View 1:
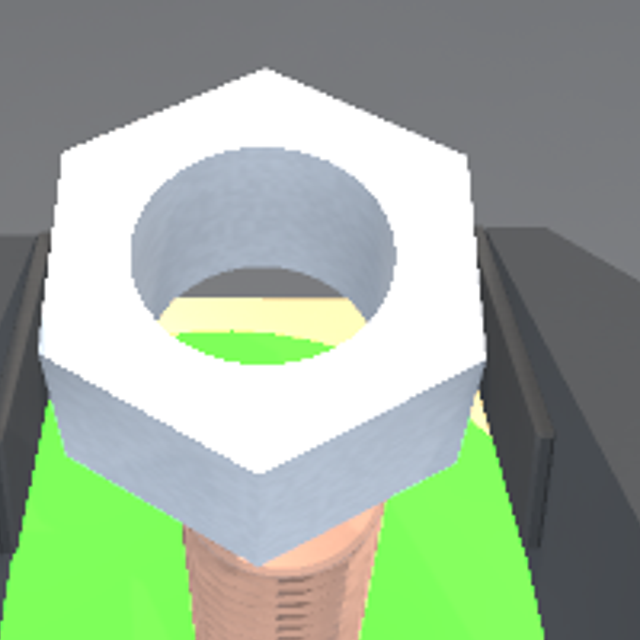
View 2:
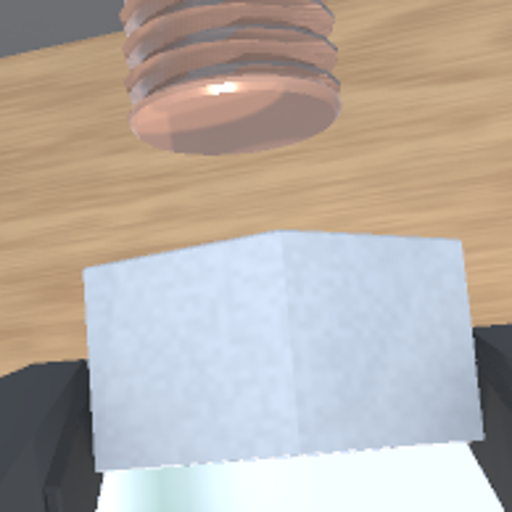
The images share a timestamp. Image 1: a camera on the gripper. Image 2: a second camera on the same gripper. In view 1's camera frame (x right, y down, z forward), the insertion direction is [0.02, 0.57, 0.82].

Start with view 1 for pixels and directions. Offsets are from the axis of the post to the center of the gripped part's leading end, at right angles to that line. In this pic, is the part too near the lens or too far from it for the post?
Too far
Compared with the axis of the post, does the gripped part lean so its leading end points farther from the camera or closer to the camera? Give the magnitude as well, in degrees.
0 deg
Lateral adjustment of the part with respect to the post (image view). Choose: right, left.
Right
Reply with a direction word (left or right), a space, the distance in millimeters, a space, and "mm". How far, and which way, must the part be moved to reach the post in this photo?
right 2.4 mm
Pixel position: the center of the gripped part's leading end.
[261, 363]
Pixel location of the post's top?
[281, 474]
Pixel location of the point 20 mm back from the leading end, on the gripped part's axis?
[262, 252]
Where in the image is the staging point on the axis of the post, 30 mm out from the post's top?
[286, 333]
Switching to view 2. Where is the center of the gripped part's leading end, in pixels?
[267, 272]
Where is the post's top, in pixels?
[236, 125]
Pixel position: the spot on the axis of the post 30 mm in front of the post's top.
[260, 401]
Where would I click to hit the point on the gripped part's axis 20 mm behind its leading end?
[283, 453]
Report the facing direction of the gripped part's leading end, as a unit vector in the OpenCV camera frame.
[-0.08, -0.98, 0.16]
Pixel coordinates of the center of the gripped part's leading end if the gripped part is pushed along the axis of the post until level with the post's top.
[255, 138]
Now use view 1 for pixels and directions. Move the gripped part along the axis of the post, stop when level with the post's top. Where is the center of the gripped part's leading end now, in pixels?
[261, 432]
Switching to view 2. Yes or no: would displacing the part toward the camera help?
Yes
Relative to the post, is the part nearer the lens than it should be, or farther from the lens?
Farther
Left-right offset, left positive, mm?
-2.0 mm
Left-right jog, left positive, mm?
2.0 mm
